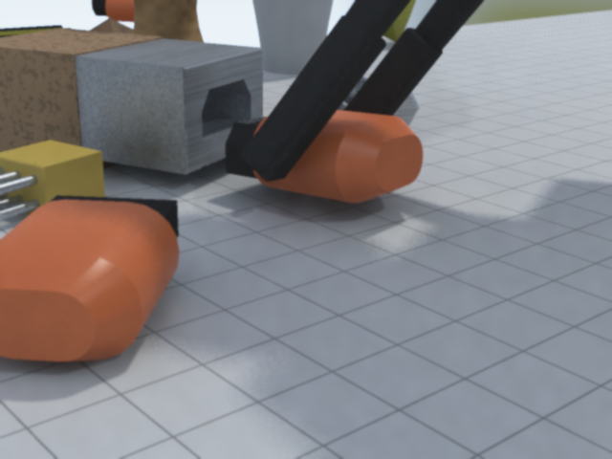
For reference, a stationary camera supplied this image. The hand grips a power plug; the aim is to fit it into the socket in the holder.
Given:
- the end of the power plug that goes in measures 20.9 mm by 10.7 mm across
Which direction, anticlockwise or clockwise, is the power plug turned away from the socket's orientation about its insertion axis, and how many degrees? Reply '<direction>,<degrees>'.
clockwise,2
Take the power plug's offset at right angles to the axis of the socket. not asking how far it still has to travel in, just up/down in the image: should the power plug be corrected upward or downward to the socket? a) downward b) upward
b
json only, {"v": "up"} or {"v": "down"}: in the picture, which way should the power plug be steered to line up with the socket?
{"v": "up"}
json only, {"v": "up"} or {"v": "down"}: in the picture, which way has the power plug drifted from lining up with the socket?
{"v": "down"}
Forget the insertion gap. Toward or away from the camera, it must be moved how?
Away from the camera
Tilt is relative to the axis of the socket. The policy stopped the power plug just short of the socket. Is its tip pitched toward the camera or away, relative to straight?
Its tip is pitched away from the camera.
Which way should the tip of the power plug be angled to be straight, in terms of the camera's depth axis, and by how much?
Toward the camera, 14°
